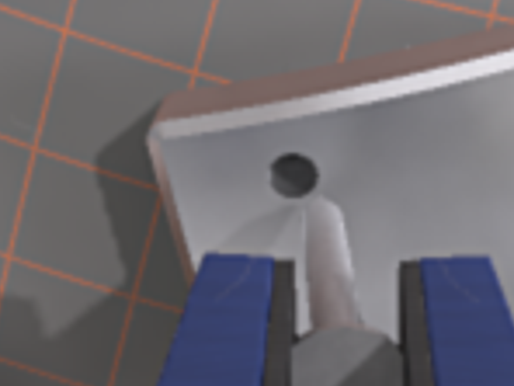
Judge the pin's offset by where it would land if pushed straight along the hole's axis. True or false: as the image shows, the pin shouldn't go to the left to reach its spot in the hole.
False
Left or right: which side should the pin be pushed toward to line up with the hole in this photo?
left
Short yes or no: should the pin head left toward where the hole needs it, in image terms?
Yes
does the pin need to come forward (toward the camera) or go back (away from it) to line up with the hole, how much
forward, 1.5 mm
